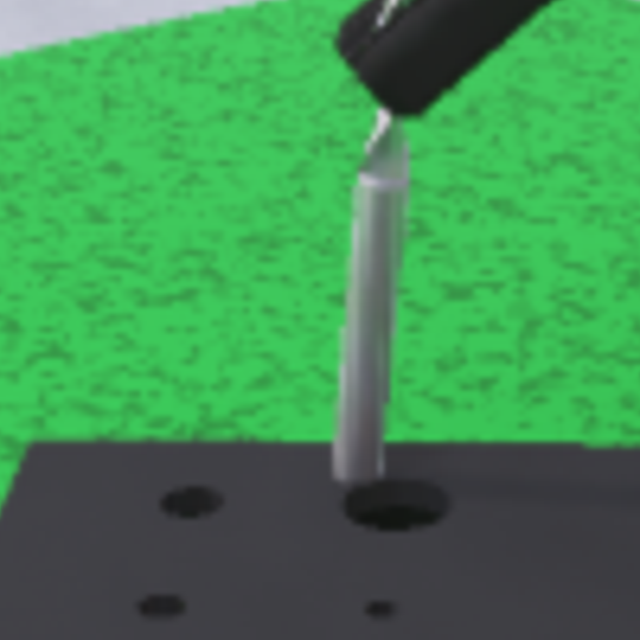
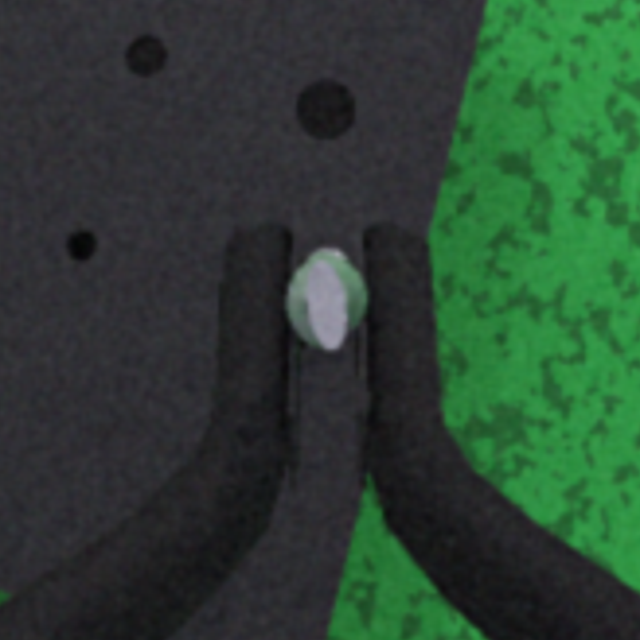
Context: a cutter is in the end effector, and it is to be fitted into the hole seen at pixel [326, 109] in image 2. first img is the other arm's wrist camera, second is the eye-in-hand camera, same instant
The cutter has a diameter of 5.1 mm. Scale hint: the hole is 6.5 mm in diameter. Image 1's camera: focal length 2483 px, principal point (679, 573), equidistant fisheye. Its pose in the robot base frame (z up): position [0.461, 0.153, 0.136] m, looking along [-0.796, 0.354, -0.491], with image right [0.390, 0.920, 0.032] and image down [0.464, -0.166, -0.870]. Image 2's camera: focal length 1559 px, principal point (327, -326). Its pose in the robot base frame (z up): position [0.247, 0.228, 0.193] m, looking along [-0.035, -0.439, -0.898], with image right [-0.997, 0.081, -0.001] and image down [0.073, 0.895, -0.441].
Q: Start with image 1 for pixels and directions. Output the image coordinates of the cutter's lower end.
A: (356, 477)
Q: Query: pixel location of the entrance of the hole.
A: (191, 502)
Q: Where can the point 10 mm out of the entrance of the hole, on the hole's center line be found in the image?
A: (185, 411)
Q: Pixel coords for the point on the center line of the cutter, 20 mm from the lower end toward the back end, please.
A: (373, 293)
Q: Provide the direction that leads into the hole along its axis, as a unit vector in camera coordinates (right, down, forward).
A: [-0.03, 0.87, 0.49]
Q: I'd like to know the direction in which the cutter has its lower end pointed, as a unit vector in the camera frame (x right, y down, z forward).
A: [-0.14, 0.88, 0.46]
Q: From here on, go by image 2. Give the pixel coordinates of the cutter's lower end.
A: (327, 274)
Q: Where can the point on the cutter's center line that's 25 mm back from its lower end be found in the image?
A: (327, 281)
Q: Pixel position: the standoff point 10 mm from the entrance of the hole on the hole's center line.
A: (325, 91)
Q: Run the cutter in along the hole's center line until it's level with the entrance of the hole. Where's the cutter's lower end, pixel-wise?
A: (327, 274)
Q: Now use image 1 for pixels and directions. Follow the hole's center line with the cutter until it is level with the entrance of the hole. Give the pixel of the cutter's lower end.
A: (356, 480)
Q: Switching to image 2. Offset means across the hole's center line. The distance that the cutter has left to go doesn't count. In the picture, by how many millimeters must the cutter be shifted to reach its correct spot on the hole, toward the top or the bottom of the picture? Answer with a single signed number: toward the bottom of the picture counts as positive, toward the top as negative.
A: -16.8 mm
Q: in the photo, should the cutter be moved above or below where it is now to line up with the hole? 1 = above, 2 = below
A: 1
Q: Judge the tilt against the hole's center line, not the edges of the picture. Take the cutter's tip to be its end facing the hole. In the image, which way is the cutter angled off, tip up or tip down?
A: Tip up
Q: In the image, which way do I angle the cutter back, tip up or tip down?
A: Tip down
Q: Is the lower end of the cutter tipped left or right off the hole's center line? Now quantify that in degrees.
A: 0°
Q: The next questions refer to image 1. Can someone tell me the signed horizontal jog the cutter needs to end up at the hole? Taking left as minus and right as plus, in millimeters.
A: -16.6 mm
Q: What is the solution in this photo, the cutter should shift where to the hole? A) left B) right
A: A
